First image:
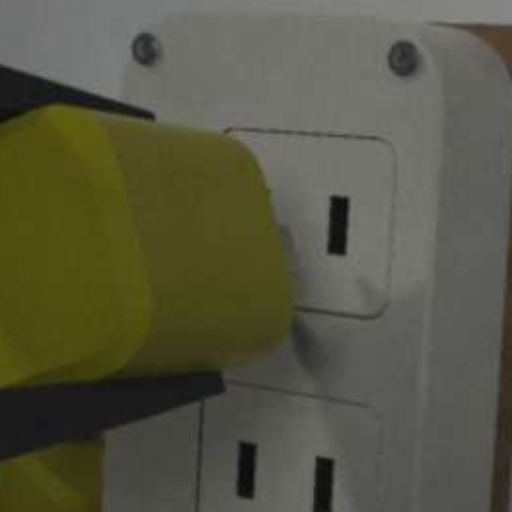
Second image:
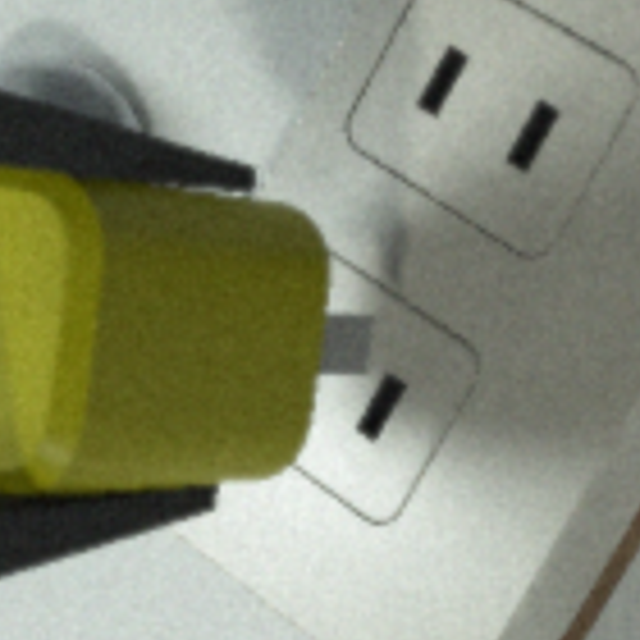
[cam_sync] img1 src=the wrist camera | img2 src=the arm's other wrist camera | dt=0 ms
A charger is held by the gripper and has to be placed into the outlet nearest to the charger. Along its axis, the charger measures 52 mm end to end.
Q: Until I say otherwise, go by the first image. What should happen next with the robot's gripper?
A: Swing the charger's rear end 3 deg toward the bottom of the picture and 8 deg further from the camera, pivoting on its tip. Twist it 23 deg clockwise, as seen from its rear end. Move the charger 5.3 mm toward the top of the picture and 1.1 mm nearer to the camera. Then slide it straight in.

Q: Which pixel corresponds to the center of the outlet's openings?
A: (298, 221)

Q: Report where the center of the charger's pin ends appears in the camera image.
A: (249, 265)

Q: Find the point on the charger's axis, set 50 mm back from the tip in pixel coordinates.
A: (17, 260)

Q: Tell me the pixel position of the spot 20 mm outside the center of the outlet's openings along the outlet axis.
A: (208, 226)

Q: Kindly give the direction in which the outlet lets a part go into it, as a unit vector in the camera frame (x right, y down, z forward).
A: [0.52, -0.05, 0.85]

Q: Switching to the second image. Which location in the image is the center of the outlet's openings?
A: (338, 377)

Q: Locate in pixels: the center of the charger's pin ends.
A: (319, 336)

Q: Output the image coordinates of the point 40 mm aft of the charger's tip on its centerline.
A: (55, 325)

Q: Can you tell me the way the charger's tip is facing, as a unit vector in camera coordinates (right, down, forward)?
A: [0.55, 0.03, 0.84]

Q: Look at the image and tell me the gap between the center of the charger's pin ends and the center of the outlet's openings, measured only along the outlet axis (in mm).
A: 10.3 mm

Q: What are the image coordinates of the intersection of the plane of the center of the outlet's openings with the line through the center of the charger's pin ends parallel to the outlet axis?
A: (363, 338)

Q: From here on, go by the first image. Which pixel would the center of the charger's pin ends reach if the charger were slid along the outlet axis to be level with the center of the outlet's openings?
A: (294, 261)

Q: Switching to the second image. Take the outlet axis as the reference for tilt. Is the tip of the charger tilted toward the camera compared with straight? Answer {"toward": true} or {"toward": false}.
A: {"toward": true}

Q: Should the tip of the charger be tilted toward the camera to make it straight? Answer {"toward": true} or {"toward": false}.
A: {"toward": false}
